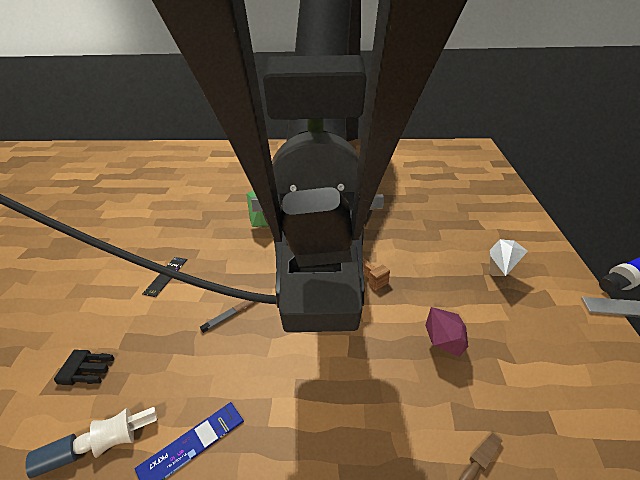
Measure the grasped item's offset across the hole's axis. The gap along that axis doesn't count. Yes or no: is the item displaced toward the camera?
Yes

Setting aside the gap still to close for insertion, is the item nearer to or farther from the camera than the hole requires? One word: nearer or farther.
nearer

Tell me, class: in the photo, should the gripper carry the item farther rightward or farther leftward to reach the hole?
It should carry it farther leftward.

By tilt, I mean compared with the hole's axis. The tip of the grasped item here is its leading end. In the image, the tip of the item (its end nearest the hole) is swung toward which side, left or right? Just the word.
right

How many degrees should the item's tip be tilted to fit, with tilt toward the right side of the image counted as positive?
-8.1°

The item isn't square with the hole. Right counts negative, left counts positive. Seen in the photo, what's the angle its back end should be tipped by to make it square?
-8.1°
